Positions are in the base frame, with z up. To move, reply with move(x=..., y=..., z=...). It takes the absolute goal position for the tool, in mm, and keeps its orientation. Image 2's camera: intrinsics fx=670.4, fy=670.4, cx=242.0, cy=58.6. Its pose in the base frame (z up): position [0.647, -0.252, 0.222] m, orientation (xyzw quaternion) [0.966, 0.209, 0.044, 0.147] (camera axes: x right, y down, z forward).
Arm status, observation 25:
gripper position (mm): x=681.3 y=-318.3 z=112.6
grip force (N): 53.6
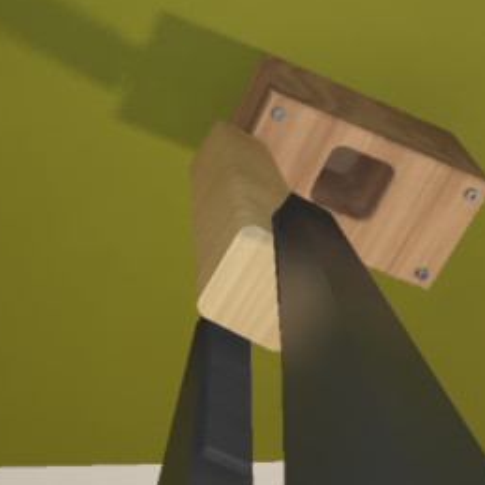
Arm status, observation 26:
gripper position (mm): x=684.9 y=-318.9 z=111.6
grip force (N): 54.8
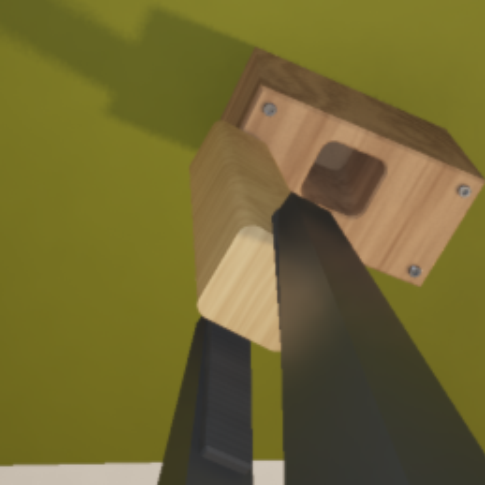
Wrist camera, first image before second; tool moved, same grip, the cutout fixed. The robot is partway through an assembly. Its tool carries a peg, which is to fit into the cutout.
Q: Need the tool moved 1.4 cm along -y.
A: move(x=684.9, y=-332.9, z=111.6)

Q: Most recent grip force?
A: 54.8 N

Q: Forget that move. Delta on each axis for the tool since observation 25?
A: x=3.6 y=-0.6 z=-1.0
